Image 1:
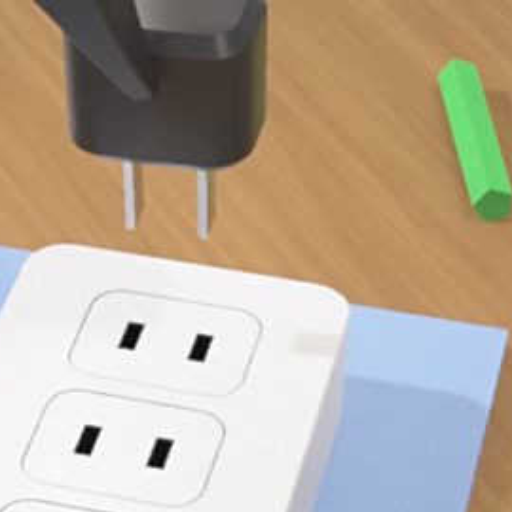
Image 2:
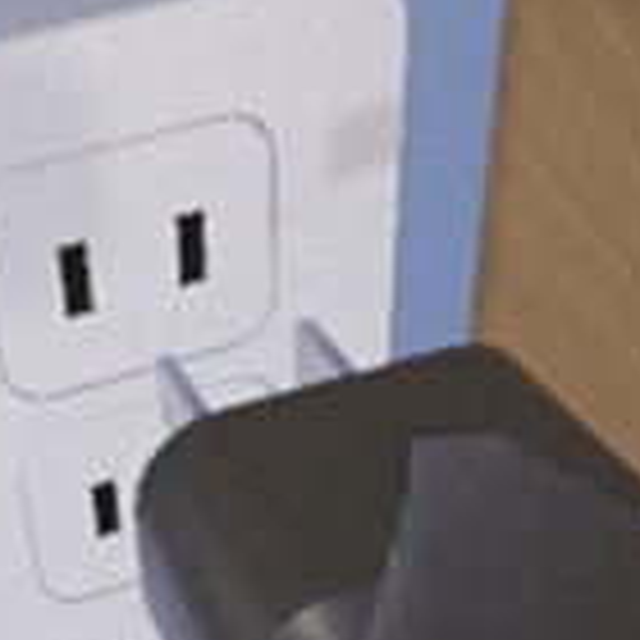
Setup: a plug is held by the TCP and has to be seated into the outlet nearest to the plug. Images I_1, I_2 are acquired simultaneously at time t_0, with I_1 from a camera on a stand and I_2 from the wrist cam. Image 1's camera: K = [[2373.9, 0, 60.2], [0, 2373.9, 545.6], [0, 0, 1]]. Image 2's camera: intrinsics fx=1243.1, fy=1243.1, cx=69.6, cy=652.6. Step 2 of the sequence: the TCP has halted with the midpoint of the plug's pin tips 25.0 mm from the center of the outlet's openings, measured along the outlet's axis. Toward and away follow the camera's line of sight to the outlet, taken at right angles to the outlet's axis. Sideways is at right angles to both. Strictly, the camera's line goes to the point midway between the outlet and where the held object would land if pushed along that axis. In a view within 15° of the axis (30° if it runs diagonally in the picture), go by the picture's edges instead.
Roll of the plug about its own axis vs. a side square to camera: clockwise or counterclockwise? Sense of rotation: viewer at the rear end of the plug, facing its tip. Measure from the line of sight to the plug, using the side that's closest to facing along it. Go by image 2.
Clockwise
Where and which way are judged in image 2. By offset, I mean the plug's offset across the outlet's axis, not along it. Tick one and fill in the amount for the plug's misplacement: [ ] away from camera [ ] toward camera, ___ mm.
Toward camera, 1.1 mm
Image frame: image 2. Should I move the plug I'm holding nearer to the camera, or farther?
I should move it farther.
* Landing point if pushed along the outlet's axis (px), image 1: [168, 337]
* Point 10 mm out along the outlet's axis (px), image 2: [170, 306]
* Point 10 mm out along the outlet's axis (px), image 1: [167, 297]
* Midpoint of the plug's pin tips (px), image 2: [233, 366]
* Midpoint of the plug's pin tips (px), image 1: [171, 223]
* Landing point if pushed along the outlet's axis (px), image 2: [134, 252]
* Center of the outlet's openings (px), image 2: [134, 264]
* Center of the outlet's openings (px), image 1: [165, 341]
